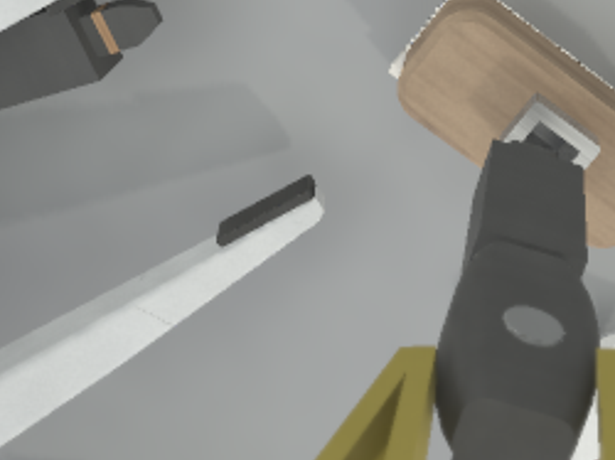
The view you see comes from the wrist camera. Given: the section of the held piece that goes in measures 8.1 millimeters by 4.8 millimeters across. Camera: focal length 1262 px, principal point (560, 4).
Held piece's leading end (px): (530, 149)
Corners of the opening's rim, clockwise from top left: (539, 120), (580, 151), (559, 176), (518, 146)
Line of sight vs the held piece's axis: 22 degrees
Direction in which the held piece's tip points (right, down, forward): [0.00, -0.27, 0.96]
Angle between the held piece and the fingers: 0 degrees
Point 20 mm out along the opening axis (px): (552, 192)
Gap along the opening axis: 7.2 mm
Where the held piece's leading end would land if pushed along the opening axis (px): (529, 135)
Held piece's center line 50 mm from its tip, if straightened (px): (531, 281)
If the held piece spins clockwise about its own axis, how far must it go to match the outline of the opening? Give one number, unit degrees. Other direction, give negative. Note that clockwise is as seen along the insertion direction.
20
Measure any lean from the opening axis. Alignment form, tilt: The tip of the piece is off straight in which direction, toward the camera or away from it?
The tip is off straight by 2° toward the camera.
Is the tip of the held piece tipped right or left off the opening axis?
Right
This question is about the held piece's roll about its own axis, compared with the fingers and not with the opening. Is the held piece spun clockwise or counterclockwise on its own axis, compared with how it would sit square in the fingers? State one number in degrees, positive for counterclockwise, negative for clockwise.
-18
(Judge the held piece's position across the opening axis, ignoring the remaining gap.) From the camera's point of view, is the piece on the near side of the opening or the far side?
The near side.
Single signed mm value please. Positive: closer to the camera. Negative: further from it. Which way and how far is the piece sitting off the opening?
2.7
